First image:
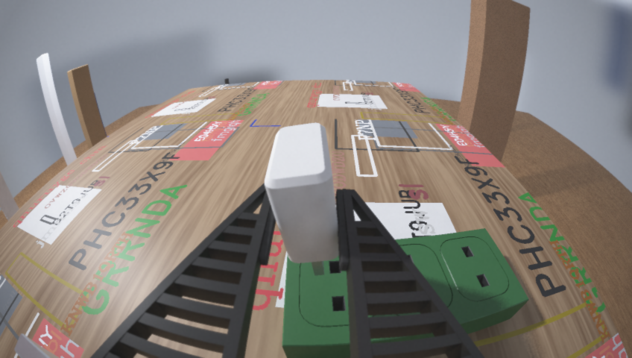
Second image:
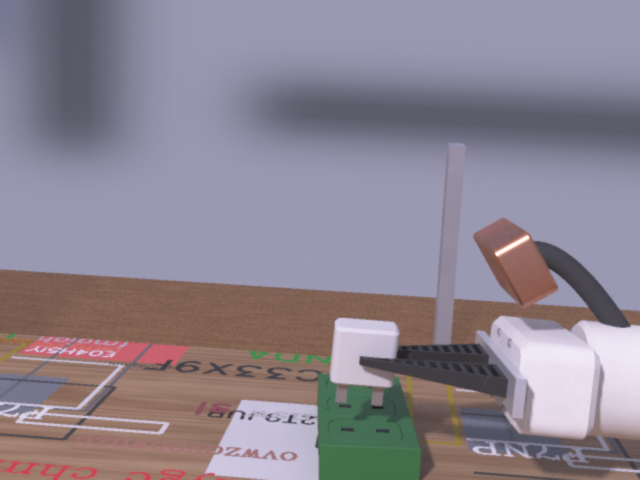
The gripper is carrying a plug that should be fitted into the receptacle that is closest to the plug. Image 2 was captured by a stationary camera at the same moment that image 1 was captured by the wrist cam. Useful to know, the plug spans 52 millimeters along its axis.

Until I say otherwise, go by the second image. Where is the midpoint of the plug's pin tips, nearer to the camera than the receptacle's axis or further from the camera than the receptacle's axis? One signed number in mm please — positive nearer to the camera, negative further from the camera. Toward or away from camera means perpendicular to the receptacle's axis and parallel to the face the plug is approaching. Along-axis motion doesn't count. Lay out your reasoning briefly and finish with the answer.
The second image: tip at [358, 403], receptacle at [365, 430]
The first image: tip at [318, 249], receptacle at [336, 284]
Let g be the gap along the axis, d the offset away from the second image's camera, and s the offset to the right in the second image
s ≈ -5.0 mm
In the second image it looks 15.8 mm out along the axis: 0.92 g + 0.38 d = 15.8
In the first image it looks -9.3 mm across the axis (right is positive): 1.0 d + 0.07 s = -9.3
Solving: g = 20.9 mm, d = -9.0 mm
Answer: 9.0

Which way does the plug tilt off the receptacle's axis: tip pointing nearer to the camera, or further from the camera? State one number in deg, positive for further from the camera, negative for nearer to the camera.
6

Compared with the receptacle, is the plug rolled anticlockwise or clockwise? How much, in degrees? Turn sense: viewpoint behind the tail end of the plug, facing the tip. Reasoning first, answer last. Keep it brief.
Across its tip, its midline runs from [335, 401] to [381, 404]
Matched to the receptacle, that would run from [335, 401] to [381, 404]
So it's rolled about 0°
Answer: 0°

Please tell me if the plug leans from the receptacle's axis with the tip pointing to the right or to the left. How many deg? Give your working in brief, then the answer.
Tip at [358, 403]
50 mm back along its center line: [366, 327]
If it were straight, that would be at [363, 324]
The difference has a component of 4.1 px to the right
At about 1.67 px/mm, that's 4.1 / 1.67 = 2.5 mm
Its tail end leans asin(2.5 / 50) = 3° that way, so its tip points to the left
Answer: 3° left

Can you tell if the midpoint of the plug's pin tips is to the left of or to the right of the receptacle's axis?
Left

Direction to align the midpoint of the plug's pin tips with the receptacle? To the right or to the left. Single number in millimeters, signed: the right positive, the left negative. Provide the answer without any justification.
5.0
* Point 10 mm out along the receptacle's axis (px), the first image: [337, 272]
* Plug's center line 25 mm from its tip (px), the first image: [310, 208]
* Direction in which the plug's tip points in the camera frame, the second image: [-0.09, 0.96, 0.28]
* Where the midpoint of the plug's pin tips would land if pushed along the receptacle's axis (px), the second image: [356, 435]
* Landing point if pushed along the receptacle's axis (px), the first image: [318, 275]
